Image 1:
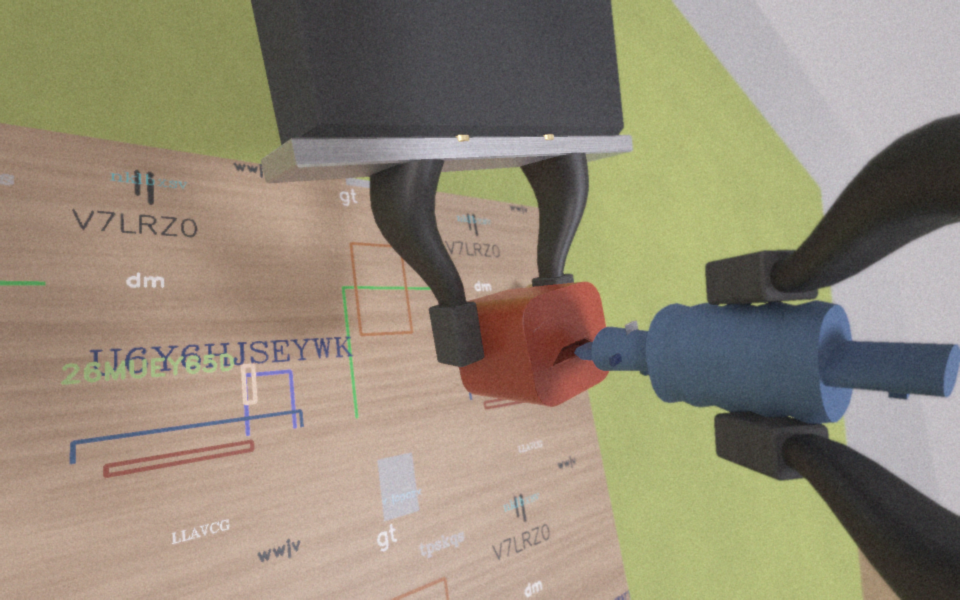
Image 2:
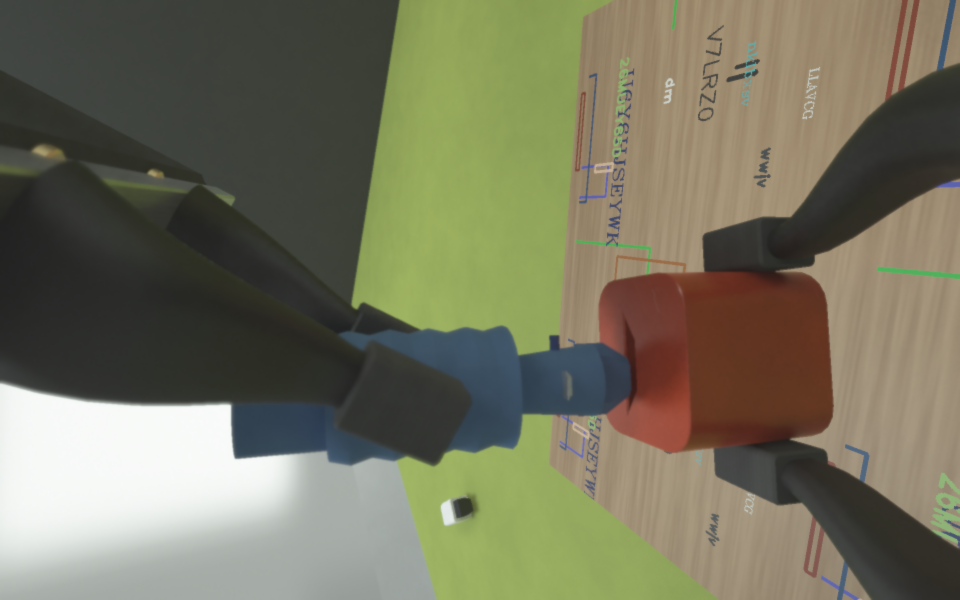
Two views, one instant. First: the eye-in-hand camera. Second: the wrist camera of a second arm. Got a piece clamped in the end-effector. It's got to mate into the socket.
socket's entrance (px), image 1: x=575, y=349
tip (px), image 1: x=582, y=346
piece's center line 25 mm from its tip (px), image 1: x=663, y=351
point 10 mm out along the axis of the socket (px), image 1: x=604, y=350
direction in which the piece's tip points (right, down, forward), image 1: [-0.63, 0.03, 0.77]
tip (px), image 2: x=629, y=377
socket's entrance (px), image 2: x=630, y=364
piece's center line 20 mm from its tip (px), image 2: x=540, y=383
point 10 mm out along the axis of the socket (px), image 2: x=587, y=366
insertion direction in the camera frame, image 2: [0.96, -0.02, 0.26]
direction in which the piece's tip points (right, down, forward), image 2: [0.97, -0.02, 0.24]
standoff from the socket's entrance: 0.3 mm
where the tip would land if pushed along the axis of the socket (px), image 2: x=630, y=376
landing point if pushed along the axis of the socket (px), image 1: x=581, y=346
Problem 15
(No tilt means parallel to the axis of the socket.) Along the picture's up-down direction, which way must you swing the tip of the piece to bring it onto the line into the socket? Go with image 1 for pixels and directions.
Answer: Downward
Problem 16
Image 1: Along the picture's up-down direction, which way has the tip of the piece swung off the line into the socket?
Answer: Upward
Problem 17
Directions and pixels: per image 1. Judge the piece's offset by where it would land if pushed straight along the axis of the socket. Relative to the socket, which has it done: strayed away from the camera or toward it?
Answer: away
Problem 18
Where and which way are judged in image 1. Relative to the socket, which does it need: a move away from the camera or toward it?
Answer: toward
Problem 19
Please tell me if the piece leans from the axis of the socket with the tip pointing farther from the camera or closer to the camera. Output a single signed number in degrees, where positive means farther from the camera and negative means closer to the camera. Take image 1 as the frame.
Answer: -0.5
